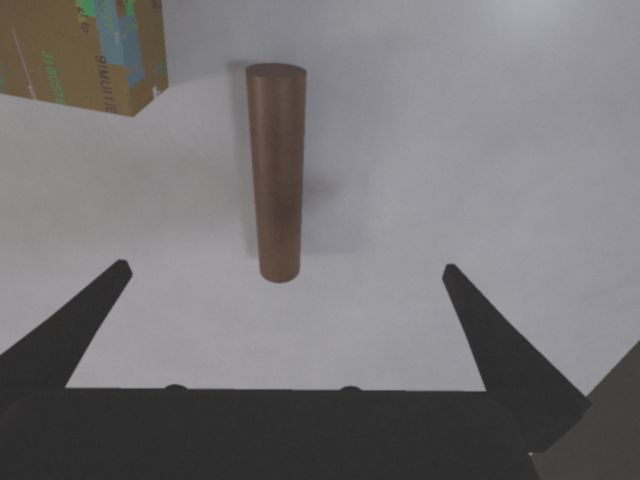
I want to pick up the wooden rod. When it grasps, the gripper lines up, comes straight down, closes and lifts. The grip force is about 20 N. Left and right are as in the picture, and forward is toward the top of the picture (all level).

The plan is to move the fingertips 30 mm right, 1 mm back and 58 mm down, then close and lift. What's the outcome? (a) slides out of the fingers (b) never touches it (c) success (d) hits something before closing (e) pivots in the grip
c

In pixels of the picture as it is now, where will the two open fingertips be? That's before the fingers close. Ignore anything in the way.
(246, 184) and (472, 187)
